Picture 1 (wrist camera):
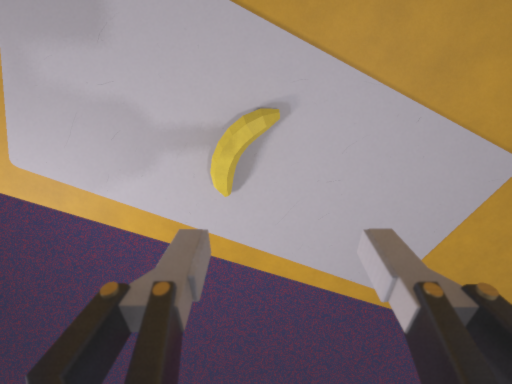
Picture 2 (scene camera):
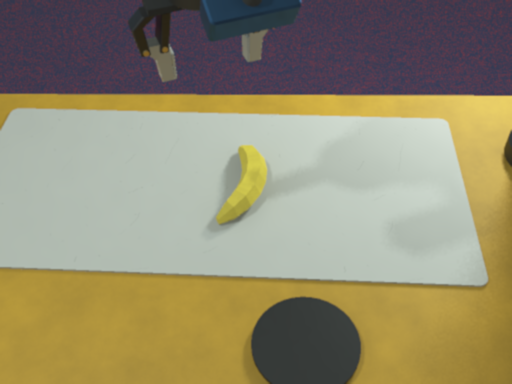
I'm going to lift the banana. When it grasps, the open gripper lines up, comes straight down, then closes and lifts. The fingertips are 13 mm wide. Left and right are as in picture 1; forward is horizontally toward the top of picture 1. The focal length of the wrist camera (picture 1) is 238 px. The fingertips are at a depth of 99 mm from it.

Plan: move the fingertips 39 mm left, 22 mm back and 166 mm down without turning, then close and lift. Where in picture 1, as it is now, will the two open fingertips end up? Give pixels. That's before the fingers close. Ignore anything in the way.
(203, 152) and (261, 152)

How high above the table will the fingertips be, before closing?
15 mm

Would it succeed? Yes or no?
No
